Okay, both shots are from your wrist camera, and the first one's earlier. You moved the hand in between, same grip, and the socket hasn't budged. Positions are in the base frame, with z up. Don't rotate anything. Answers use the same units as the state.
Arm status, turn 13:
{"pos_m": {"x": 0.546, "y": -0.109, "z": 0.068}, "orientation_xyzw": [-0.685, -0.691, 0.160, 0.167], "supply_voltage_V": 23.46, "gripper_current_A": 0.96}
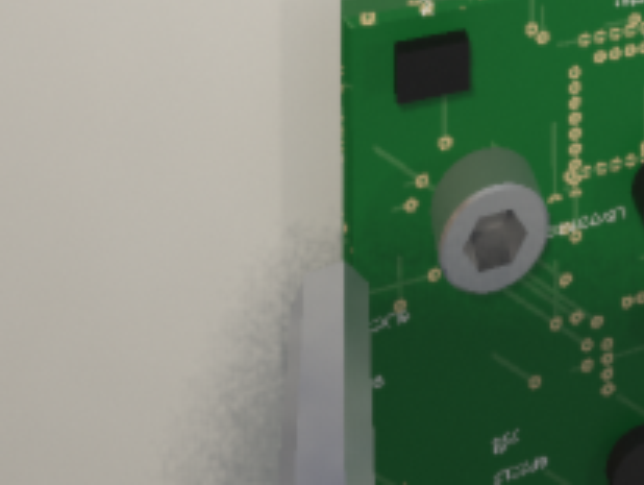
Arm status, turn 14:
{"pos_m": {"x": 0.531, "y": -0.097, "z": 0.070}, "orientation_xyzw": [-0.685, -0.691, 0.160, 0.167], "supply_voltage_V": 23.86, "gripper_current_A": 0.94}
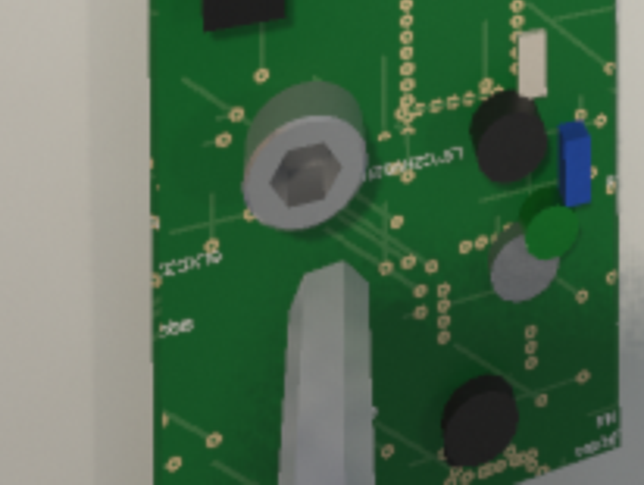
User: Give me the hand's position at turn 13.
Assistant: {"x": 0.546, "y": -0.109, "z": 0.068}
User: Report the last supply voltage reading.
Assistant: 23.86 V
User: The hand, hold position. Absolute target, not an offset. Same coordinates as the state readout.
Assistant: {"x": 0.531, "y": -0.097, "z": 0.070}
